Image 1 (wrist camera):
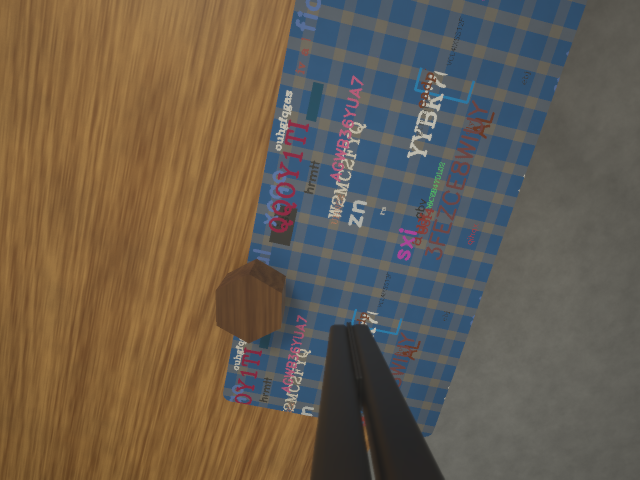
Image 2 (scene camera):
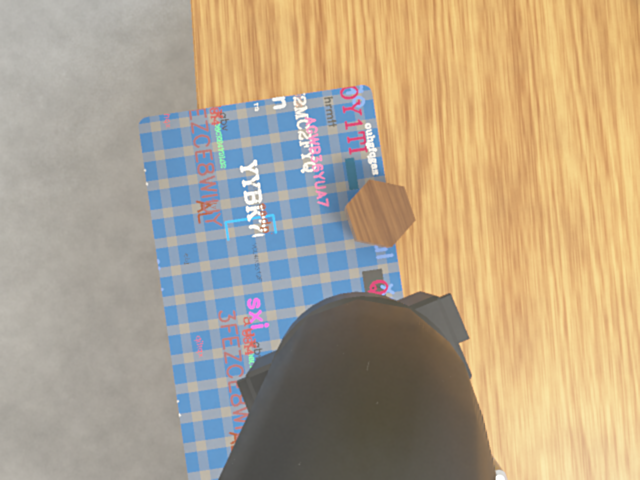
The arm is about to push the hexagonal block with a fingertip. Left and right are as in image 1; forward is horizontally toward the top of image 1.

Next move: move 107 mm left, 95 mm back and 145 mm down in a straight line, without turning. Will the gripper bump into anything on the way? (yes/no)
no
